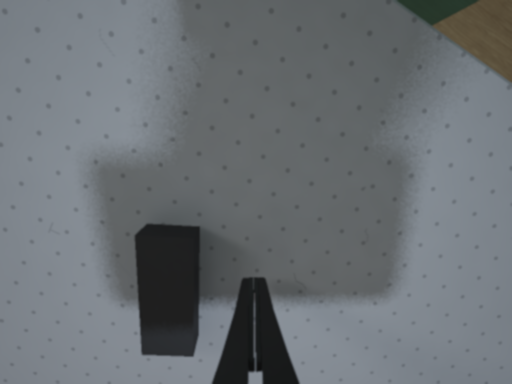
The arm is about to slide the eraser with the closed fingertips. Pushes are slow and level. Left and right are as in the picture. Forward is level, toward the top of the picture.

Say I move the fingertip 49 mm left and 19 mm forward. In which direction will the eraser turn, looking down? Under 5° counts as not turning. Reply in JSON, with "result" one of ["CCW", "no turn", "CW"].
{"result": "CCW"}

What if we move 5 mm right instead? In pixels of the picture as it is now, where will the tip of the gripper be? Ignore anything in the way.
(265, 281)

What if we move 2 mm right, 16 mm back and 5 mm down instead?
(257, 303)
